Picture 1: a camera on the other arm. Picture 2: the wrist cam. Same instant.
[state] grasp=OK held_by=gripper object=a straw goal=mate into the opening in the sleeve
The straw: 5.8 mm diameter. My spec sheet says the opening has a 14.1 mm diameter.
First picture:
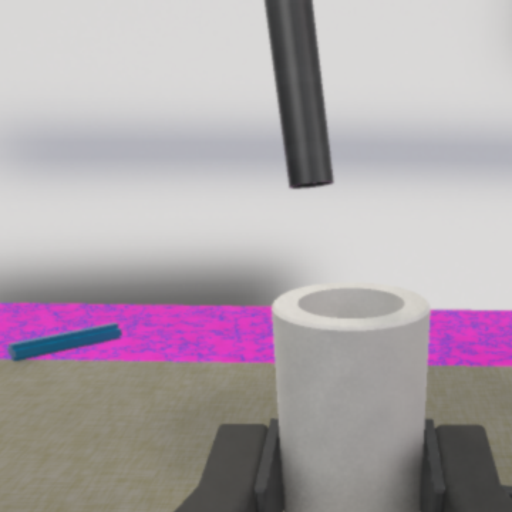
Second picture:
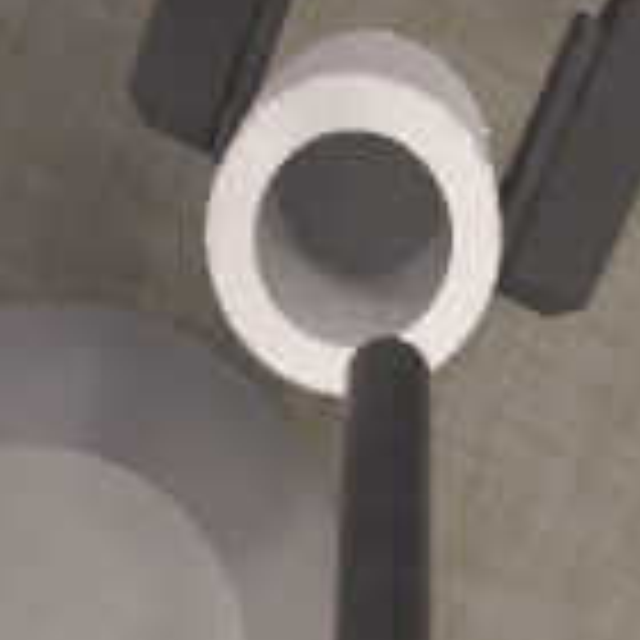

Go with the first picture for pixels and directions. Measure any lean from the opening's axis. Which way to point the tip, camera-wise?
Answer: Away from the camera.
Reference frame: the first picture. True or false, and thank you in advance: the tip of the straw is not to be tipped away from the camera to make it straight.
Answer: False
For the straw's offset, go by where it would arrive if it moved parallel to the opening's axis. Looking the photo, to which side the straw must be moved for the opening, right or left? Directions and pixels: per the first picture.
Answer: Right
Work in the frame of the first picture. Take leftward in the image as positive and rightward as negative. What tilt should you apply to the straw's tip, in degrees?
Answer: 6°
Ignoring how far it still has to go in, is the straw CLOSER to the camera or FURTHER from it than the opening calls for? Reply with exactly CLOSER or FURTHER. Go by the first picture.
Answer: FURTHER
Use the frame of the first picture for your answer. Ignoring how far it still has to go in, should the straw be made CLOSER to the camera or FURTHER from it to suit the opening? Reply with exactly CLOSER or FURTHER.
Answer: CLOSER
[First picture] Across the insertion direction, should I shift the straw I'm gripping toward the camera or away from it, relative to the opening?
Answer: I should shift it toward the camera.
